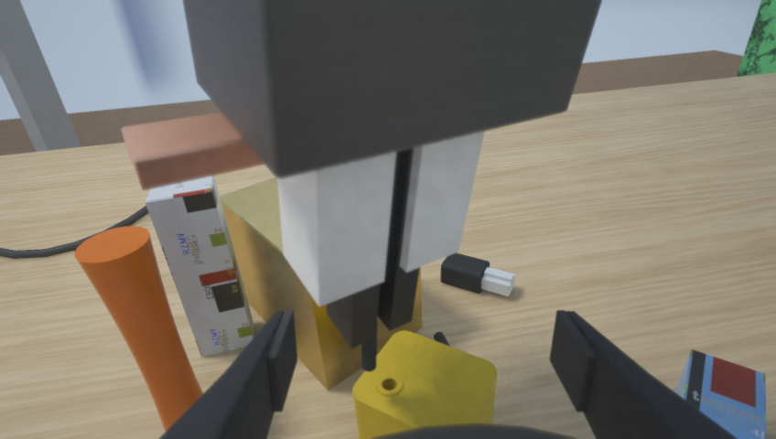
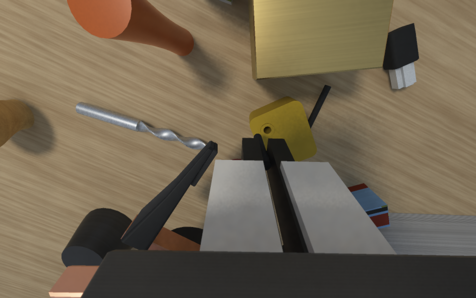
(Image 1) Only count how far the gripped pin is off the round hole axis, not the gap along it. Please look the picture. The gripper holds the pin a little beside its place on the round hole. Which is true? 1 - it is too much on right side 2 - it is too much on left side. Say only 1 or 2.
2
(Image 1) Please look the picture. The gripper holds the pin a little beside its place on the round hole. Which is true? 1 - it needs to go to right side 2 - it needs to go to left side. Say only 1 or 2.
1
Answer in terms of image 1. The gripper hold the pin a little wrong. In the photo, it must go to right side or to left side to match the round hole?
Right side
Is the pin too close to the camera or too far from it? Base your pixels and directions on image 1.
Too close
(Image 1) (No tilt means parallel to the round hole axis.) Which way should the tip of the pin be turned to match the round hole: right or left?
Right
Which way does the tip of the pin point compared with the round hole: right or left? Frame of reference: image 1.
Left
